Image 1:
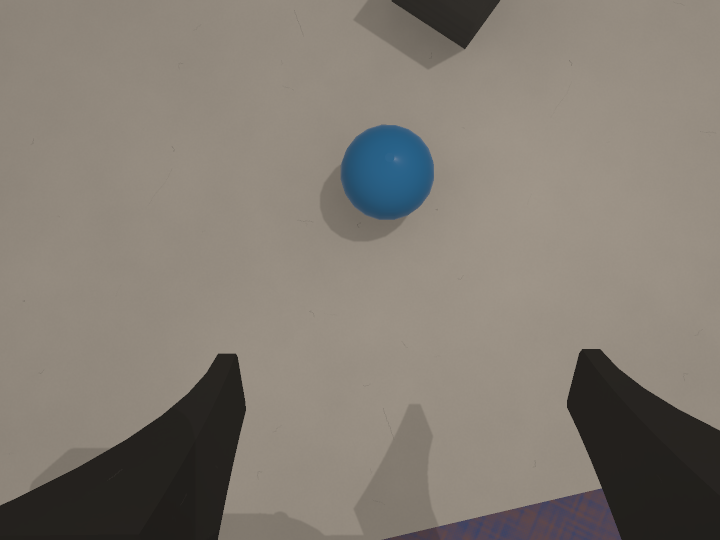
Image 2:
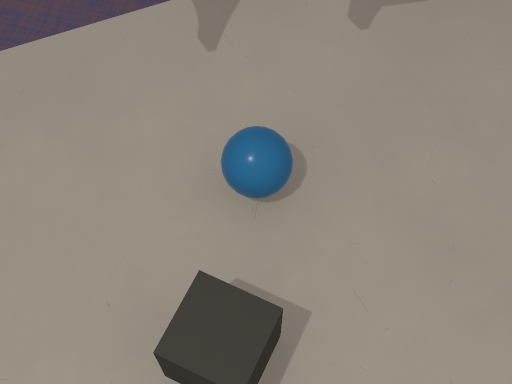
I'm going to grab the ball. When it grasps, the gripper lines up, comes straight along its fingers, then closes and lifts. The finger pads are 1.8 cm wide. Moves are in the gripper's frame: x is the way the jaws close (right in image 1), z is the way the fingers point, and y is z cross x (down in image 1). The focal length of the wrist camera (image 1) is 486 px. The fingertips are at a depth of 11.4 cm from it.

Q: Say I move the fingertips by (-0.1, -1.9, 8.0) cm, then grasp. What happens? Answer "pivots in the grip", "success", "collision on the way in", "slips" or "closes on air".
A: success

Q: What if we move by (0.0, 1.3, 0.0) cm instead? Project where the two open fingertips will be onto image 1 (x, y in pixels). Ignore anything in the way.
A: (248, 420) and (562, 417)

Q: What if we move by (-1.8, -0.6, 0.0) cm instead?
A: (161, 362) and (500, 358)
